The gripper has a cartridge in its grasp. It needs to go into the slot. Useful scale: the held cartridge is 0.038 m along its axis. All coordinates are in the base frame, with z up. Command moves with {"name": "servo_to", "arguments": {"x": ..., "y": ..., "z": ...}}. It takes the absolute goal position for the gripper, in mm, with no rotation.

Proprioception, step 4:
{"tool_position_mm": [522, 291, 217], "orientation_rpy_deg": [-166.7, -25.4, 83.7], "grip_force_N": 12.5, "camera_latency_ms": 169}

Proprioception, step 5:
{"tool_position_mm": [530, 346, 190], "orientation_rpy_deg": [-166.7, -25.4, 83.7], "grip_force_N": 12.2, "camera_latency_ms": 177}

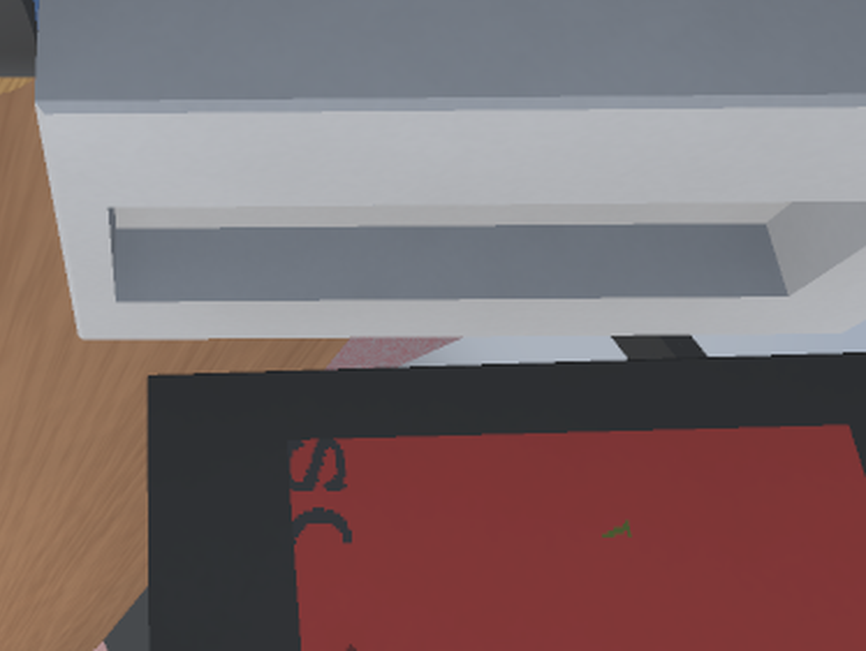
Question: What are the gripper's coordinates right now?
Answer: [530, 346, 190]
